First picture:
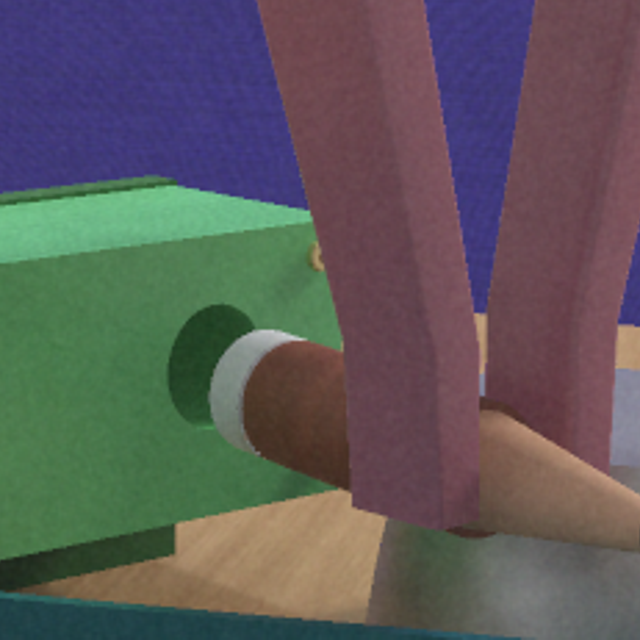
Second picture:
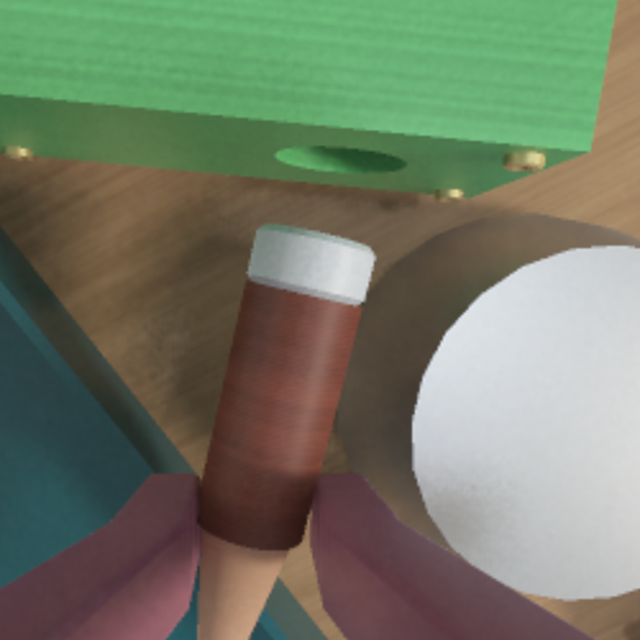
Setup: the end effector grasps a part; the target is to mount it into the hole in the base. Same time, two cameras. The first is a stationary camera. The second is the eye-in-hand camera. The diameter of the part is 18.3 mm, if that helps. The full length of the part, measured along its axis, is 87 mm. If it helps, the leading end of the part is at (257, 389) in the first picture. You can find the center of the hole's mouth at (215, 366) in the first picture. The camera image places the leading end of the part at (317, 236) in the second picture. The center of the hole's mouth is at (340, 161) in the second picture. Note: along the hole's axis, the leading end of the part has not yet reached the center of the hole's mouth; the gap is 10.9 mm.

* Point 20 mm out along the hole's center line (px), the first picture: (313, 393)
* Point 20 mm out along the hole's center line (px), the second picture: (324, 299)
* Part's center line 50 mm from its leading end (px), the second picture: (245, 540)
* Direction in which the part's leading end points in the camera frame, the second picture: [0.22, -0.96, -0.19]
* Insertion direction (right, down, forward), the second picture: [0.09, -0.98, -0.19]
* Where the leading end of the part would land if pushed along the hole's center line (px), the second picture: (325, 161)
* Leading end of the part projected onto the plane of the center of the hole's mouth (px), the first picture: (205, 374)

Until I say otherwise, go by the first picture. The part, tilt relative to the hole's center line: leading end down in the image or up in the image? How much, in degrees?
Up, 3°

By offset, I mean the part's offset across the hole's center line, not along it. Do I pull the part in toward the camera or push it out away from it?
Push it out away from the camera, 1.6 mm.

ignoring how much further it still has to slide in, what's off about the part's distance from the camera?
it's too close

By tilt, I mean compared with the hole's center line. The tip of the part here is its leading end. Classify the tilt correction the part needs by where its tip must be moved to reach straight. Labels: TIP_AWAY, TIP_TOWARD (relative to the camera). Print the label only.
TIP_TOWARD

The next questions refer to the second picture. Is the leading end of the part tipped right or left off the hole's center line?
Right
